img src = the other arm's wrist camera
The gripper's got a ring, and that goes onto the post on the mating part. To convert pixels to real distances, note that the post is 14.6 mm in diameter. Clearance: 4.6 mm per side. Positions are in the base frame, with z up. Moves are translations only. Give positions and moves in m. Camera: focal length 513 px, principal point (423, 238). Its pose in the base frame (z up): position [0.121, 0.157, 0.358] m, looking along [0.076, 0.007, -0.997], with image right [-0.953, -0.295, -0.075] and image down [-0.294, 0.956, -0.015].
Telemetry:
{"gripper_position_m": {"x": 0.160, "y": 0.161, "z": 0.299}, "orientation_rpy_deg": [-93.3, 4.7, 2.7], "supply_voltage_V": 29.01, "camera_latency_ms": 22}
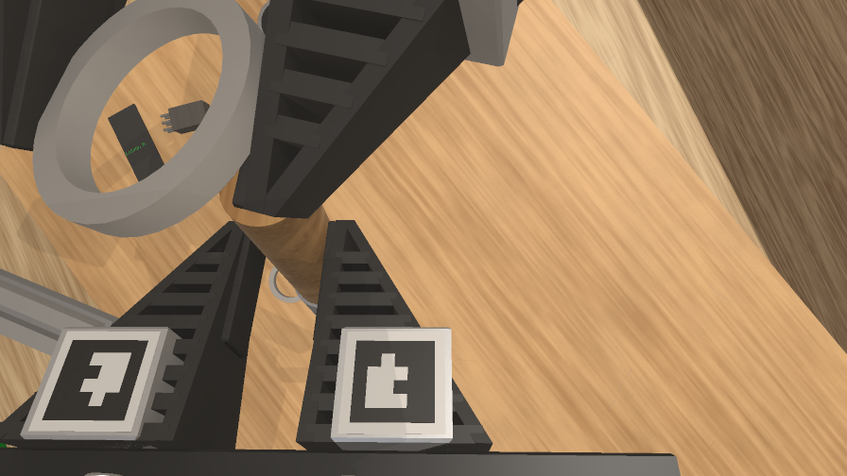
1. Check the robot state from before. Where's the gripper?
{"x": 0.160, "y": 0.161, "z": 0.299}
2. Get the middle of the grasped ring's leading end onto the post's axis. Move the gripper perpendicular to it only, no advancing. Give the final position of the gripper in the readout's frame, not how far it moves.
{"x": 0.158, "y": 0.157, "z": 0.298}
